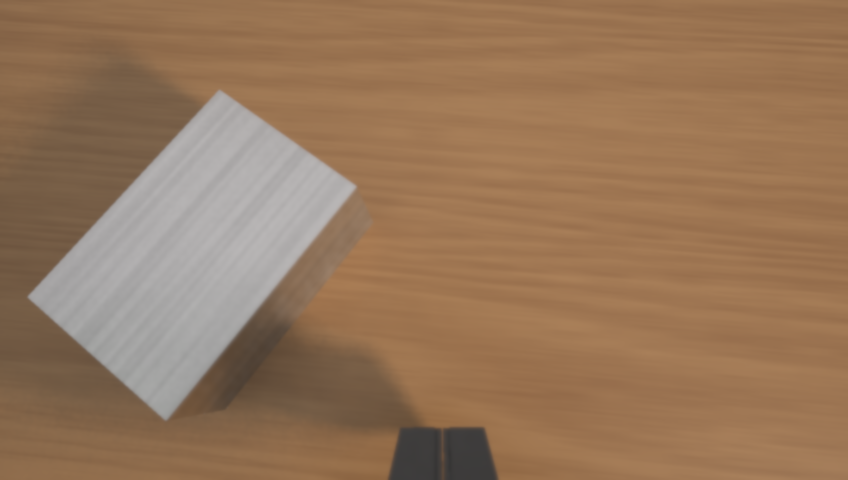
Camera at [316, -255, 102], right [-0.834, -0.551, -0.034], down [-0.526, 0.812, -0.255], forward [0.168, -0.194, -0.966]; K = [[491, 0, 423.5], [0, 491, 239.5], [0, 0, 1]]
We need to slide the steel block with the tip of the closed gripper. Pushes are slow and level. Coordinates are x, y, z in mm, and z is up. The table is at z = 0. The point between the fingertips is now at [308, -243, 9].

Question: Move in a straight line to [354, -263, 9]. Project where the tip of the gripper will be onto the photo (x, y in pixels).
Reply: [303, 228]

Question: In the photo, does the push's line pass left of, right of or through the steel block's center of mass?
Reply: Right of it

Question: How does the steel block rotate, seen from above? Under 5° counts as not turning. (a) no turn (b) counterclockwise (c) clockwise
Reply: b

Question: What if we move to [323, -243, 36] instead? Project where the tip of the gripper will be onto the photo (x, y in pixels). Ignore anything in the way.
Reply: [347, 416]
